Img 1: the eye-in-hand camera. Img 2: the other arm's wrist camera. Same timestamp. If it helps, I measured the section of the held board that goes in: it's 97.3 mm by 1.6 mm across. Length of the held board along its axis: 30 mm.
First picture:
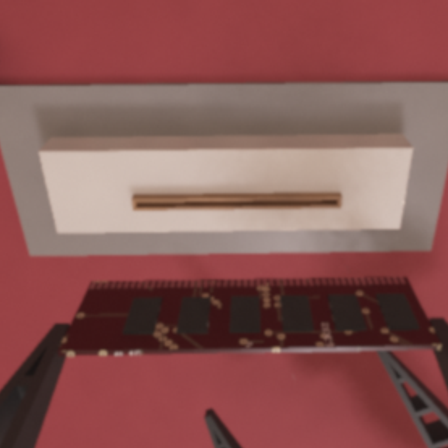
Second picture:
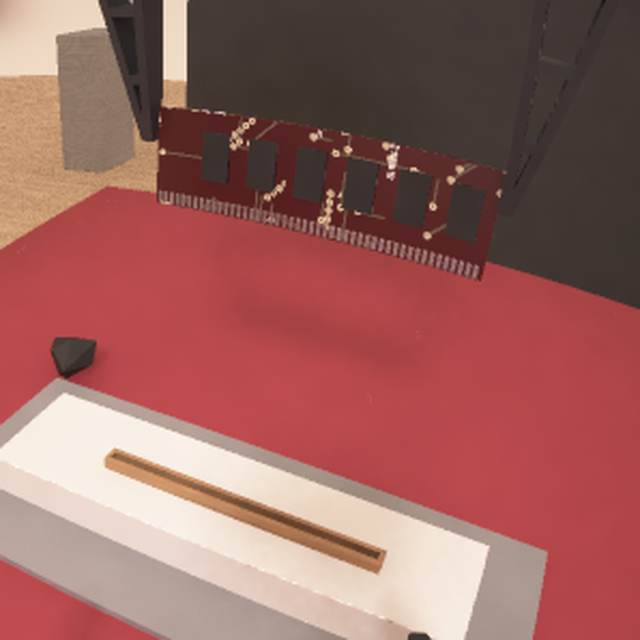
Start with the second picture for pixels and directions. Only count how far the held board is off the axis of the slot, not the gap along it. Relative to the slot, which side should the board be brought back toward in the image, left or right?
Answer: Left
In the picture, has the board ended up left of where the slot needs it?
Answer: No
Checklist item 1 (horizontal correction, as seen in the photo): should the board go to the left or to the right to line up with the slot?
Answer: Left
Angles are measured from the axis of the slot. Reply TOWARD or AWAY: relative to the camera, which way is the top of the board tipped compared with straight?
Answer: AWAY
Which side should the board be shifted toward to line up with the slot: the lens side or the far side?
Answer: the lens side
